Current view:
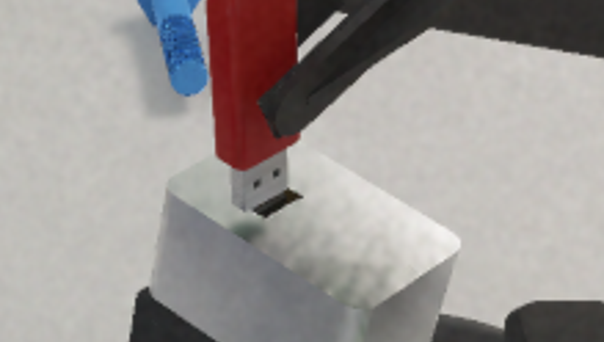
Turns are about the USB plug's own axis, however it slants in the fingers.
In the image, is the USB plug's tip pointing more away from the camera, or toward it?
away
